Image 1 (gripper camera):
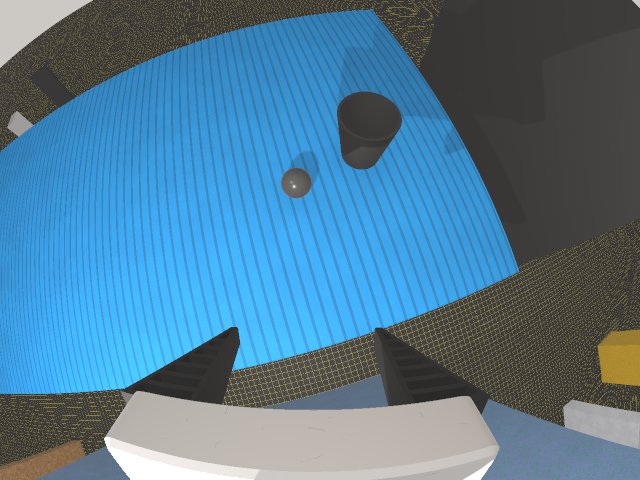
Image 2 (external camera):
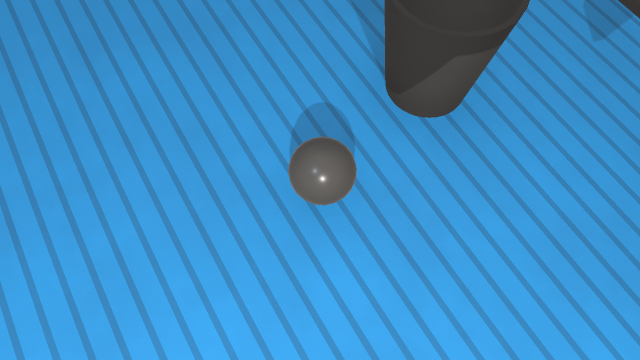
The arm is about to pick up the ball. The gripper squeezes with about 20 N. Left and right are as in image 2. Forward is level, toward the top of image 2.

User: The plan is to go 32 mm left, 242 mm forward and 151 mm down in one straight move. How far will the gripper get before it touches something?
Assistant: About 249 mm
